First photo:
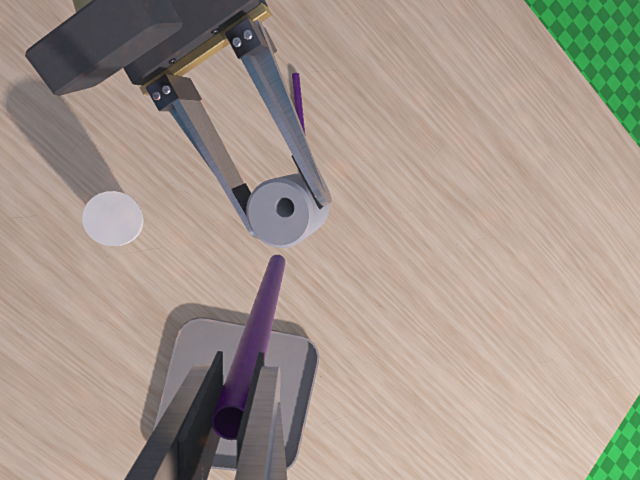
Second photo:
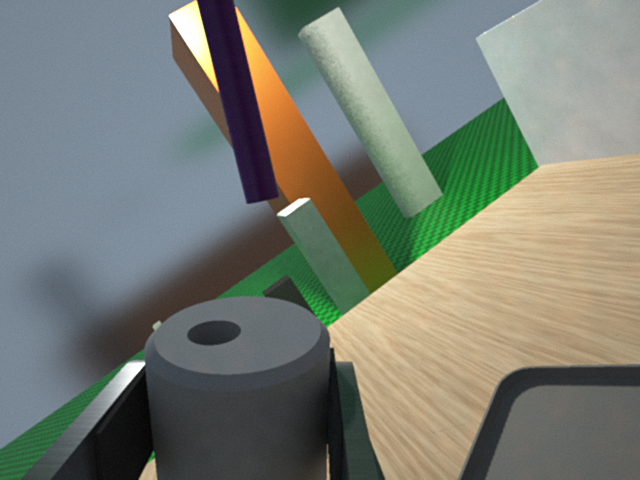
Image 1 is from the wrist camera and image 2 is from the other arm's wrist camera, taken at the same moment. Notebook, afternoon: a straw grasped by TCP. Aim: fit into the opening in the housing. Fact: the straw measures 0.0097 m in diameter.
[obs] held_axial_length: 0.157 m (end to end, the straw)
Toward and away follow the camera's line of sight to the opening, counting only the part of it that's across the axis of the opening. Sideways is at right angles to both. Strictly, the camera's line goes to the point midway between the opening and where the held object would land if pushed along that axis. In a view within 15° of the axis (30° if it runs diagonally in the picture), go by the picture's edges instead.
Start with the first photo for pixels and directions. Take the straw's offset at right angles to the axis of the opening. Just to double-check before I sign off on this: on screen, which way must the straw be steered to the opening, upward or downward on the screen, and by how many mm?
Upward, 26 mm
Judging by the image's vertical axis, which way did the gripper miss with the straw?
Down
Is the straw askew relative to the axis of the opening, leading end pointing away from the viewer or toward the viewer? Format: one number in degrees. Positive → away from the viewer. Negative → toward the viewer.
13
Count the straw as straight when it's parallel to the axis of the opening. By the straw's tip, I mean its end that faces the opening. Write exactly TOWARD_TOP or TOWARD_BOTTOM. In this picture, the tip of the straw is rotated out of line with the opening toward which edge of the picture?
TOWARD_TOP
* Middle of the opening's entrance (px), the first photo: (284, 207)
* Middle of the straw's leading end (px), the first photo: (277, 262)
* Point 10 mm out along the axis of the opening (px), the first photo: (279, 209)
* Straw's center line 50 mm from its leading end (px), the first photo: (269, 288)
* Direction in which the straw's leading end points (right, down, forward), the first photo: [-0.02, -0.20, 0.98]
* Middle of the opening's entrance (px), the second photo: (214, 332)
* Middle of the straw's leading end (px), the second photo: (263, 200)
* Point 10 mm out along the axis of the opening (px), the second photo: (212, 294)
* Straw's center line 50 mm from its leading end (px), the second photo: (219, 16)
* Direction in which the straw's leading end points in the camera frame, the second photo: [0.21, 0.96, 0.17]
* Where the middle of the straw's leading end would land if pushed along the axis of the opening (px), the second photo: (264, 290)
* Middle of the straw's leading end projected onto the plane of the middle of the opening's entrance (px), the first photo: (291, 251)
